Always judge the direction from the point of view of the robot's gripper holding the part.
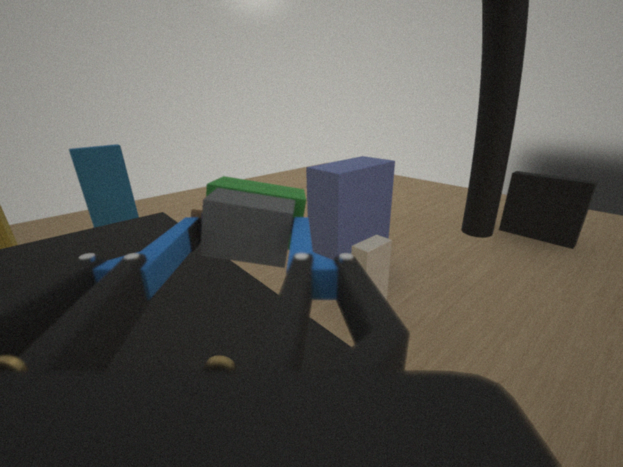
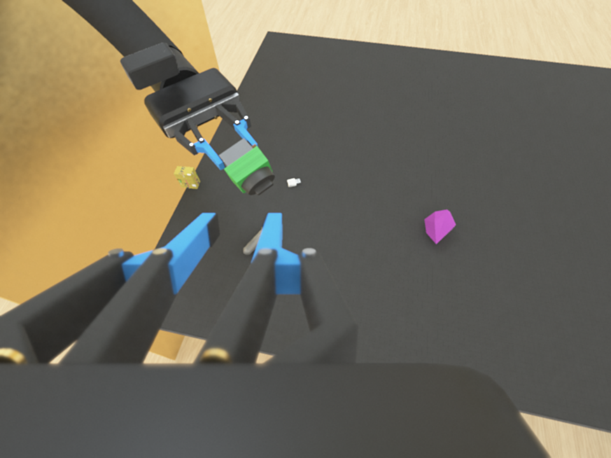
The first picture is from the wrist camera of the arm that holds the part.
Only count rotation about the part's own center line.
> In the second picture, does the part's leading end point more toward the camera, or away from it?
toward
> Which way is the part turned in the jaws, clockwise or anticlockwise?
clockwise
